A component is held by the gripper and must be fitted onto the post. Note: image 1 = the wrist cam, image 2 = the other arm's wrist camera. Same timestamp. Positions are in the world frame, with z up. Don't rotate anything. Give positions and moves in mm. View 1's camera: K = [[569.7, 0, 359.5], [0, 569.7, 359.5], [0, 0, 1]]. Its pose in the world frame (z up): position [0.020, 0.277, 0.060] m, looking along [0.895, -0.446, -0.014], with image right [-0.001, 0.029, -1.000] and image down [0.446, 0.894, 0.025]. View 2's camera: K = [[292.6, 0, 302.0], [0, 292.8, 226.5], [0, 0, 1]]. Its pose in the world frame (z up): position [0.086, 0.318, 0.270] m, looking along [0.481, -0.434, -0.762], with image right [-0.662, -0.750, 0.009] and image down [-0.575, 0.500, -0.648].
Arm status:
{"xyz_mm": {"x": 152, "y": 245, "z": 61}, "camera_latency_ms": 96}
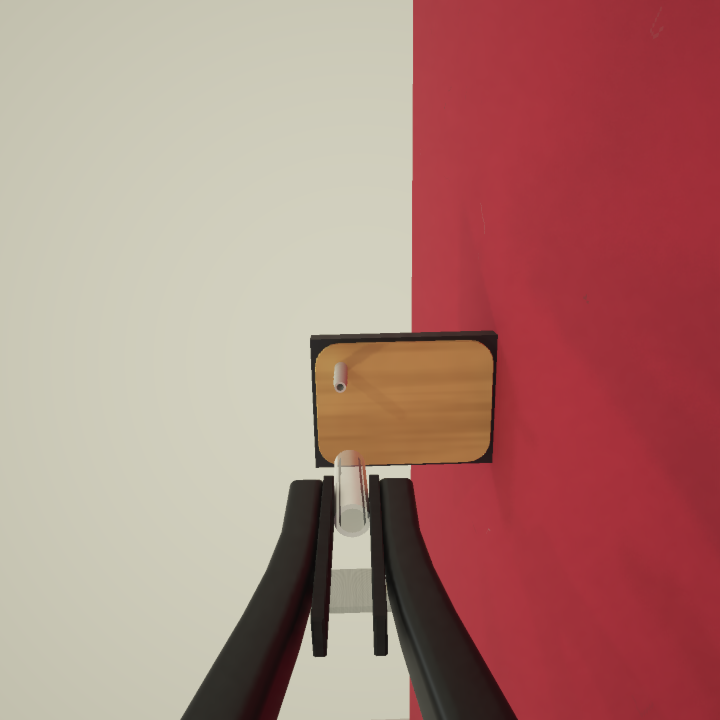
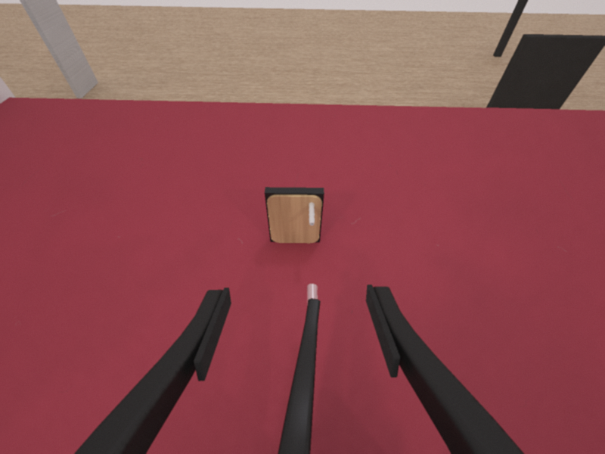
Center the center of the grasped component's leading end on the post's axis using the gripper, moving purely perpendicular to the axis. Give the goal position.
{"x": 151, "y": 244, "z": 64}
